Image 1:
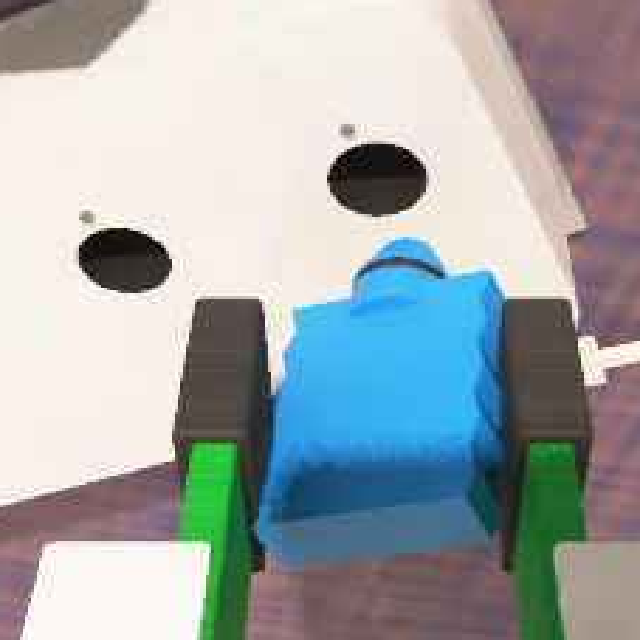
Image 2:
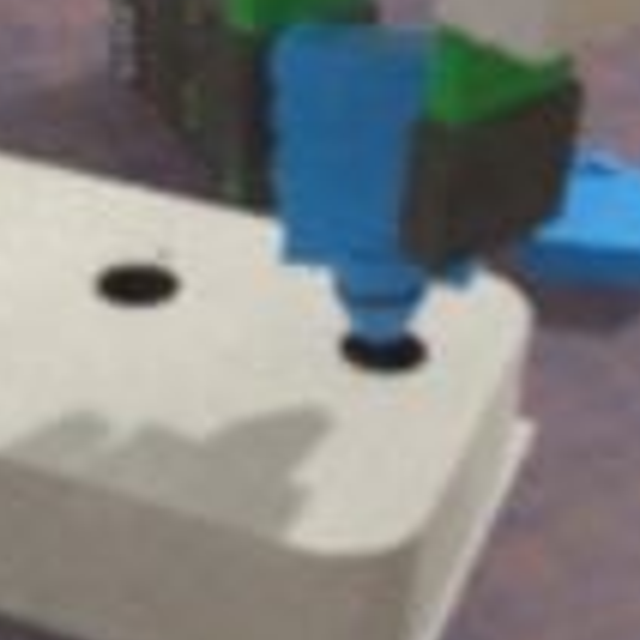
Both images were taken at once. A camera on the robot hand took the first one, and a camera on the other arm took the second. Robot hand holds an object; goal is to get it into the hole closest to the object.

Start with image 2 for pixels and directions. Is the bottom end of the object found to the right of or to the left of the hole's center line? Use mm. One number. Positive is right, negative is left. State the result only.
-0.6
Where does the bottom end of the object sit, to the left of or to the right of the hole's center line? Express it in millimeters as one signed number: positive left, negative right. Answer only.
0.6
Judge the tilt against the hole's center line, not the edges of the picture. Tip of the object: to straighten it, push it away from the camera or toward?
Away
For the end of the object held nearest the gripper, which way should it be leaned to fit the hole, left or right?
right
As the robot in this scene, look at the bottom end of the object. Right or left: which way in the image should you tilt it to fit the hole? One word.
left
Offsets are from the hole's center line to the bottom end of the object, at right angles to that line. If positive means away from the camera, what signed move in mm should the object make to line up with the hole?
+7.0 mm
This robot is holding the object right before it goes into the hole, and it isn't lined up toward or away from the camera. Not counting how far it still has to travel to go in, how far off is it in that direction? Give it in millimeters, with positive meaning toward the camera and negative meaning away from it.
+7.0 mm
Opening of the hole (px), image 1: (377, 180)
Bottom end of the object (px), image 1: (409, 257)
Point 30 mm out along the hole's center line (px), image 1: (376, 365)
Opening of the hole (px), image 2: (383, 349)
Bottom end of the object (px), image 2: (380, 327)
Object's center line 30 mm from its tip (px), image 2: (379, 111)
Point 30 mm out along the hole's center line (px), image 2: (402, 154)
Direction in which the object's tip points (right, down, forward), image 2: [0.04, 0.88, 0.47]
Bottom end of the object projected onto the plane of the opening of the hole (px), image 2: (376, 377)
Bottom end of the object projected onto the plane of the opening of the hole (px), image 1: (408, 212)
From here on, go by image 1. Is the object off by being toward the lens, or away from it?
Away from the lens, 5.8 mm.
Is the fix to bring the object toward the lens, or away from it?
Toward the lens, 5.8 mm.
